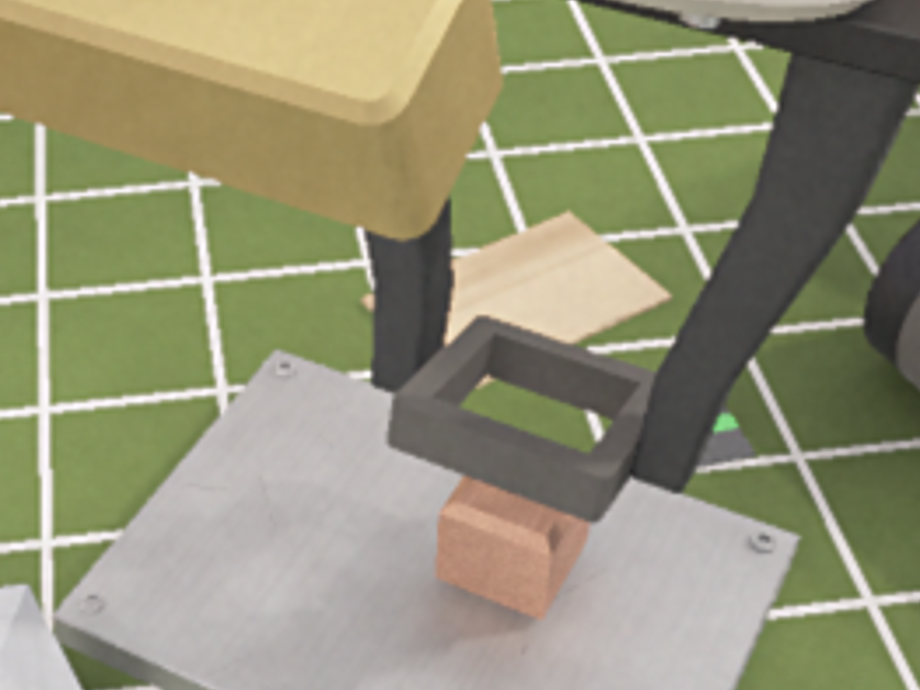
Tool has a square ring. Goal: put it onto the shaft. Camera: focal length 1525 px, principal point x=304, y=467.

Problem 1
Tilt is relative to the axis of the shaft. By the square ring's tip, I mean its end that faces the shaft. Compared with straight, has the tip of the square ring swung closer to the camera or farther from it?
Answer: closer
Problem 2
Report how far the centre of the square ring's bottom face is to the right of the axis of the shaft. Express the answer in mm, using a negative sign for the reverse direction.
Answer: +1
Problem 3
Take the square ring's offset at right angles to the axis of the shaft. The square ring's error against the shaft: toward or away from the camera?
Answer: Away
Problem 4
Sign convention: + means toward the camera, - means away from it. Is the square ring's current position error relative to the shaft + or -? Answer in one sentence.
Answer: The error is -.
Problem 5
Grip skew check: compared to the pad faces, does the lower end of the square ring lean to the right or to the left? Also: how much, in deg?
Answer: 1° left
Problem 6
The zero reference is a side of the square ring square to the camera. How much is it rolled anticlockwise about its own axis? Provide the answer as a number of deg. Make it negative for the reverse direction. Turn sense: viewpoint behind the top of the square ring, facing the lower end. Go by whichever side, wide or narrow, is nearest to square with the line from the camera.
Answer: -15
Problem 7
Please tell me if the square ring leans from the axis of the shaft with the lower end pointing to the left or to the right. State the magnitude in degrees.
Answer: 5° left
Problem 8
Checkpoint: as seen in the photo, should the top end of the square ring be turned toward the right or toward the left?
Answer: left
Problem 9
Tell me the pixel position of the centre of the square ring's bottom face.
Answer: x=529, y=434
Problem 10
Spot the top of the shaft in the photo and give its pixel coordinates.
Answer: x=519, y=486
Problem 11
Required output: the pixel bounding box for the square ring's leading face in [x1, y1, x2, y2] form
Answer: [381, 355, 668, 527]
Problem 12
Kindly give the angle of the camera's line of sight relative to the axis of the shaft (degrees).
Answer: 43
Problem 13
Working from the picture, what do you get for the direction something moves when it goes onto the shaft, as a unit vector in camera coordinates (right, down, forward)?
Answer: [0.03, 0.69, 0.72]
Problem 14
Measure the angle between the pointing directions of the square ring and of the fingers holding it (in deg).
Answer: 1
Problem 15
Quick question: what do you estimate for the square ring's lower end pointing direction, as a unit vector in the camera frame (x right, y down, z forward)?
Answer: [-0.10, 0.83, 0.55]
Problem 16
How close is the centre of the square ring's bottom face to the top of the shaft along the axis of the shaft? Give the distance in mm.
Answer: 11 mm
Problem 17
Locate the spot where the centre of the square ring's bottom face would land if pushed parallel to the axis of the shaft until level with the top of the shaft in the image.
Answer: x=524, y=478
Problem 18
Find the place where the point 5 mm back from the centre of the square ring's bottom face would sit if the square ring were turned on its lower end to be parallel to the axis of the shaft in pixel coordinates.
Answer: x=531, y=413
